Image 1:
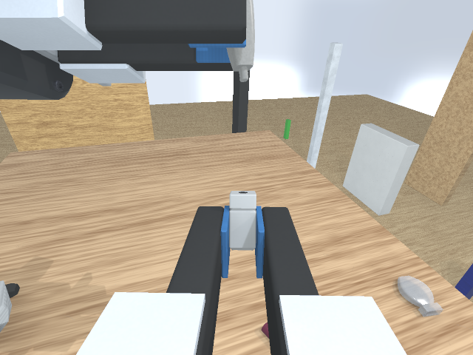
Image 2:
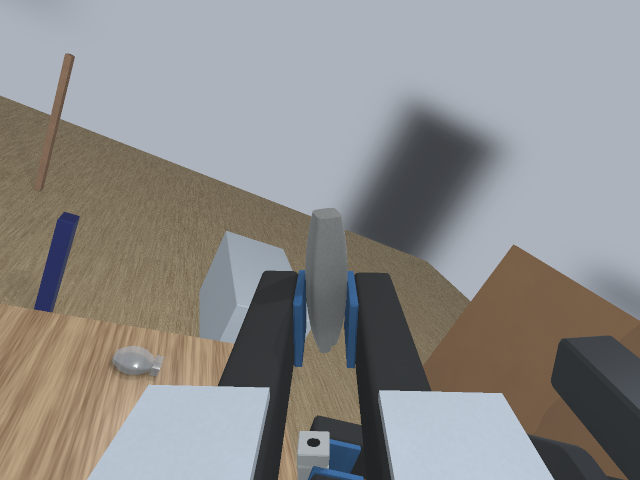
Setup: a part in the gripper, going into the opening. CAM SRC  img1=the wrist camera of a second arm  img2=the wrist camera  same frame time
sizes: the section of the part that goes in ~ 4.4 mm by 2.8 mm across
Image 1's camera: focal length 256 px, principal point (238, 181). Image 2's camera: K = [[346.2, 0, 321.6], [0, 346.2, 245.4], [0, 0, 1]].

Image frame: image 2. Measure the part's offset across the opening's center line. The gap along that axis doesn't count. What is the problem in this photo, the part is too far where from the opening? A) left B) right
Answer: B

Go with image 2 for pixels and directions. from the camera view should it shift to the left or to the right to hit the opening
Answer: to the left

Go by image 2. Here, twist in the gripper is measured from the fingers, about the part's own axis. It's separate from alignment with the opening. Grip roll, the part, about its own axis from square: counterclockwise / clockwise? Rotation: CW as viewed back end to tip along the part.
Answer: counterclockwise

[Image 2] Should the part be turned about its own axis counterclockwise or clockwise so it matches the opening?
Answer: clockwise

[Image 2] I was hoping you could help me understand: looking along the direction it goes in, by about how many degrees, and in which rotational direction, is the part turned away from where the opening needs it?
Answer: 21° counterclockwise

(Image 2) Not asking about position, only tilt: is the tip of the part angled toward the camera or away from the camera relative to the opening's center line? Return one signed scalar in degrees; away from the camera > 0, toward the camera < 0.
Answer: 7

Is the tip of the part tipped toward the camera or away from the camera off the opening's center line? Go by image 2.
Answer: away

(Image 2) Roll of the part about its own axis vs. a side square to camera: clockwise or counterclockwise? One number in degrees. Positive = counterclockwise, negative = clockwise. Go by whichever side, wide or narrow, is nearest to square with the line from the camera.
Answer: 21

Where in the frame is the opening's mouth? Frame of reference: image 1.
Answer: (242, 192)

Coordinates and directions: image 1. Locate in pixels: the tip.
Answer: (244, 80)

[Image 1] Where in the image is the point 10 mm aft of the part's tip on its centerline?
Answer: (241, 54)

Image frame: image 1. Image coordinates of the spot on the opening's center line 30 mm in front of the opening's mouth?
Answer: (243, 121)

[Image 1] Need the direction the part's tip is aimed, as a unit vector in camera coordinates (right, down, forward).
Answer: [0.11, 0.99, 0.09]

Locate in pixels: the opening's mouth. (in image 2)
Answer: (313, 442)

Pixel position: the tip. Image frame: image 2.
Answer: (325, 349)

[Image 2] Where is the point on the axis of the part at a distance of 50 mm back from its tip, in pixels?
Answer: (326, 221)

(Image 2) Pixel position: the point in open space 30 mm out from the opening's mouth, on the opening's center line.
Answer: (313, 384)

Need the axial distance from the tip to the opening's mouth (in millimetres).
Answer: 45.8 mm

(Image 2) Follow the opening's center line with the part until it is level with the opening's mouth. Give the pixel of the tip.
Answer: (323, 442)

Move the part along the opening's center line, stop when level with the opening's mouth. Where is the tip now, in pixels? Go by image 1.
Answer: (243, 193)
